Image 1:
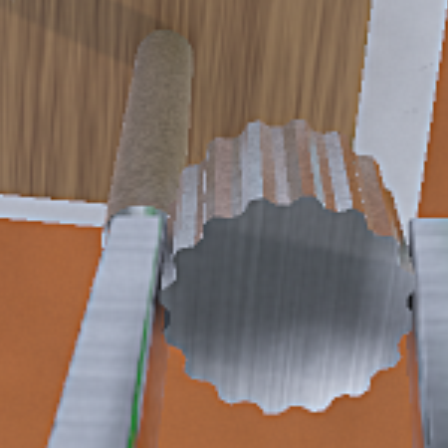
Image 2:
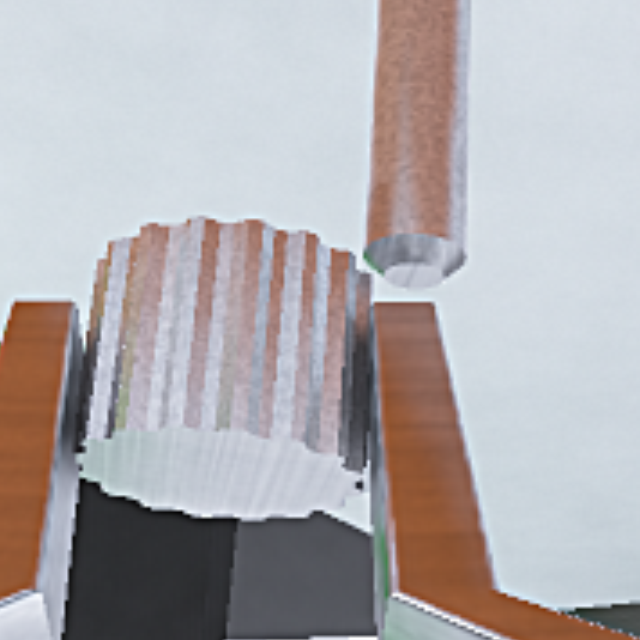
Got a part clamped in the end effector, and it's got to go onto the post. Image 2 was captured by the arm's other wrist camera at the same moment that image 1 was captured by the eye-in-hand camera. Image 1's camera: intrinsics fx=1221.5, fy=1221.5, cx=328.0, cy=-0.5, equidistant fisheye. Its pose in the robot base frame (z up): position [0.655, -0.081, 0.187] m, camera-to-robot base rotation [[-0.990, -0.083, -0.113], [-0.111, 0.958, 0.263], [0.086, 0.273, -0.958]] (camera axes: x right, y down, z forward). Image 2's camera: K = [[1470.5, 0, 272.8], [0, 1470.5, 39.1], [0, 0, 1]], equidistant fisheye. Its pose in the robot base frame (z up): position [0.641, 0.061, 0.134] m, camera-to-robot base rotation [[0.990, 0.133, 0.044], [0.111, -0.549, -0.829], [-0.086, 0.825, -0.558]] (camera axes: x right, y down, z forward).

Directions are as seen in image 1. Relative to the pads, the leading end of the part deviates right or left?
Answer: left
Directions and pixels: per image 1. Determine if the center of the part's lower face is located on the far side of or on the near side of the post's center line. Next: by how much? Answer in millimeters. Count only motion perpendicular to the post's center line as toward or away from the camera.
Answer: near side, 3.0 mm
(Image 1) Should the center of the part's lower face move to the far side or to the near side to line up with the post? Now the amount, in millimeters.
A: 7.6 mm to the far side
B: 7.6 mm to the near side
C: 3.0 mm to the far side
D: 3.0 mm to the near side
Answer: C
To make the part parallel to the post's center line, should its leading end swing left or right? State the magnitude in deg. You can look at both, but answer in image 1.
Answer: left, 1°
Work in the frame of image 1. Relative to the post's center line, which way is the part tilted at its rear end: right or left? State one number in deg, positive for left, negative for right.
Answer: 1
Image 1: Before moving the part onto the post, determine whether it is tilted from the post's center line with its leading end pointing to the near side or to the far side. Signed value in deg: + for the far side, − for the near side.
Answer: -1
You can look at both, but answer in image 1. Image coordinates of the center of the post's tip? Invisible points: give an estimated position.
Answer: (141, 250)
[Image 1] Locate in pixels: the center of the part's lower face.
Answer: (282, 223)
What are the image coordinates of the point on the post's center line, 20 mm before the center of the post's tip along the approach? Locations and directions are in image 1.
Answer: (127, 374)
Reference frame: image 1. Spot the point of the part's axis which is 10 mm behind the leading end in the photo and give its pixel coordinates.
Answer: (286, 280)
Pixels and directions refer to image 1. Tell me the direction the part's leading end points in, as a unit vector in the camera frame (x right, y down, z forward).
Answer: [-0.07, -0.29, 0.95]
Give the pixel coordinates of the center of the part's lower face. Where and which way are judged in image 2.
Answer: (235, 282)
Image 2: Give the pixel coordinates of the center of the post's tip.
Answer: (413, 276)
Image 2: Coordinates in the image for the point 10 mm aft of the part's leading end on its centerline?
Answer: (223, 413)
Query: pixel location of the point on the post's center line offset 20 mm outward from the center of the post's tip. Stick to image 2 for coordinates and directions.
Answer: (399, 555)
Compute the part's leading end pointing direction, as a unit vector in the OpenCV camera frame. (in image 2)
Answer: [0.07, -0.82, 0.57]
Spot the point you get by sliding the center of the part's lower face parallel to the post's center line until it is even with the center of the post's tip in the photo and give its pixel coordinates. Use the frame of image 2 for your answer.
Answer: (236, 278)
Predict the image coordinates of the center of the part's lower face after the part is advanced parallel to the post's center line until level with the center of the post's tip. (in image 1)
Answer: (281, 221)
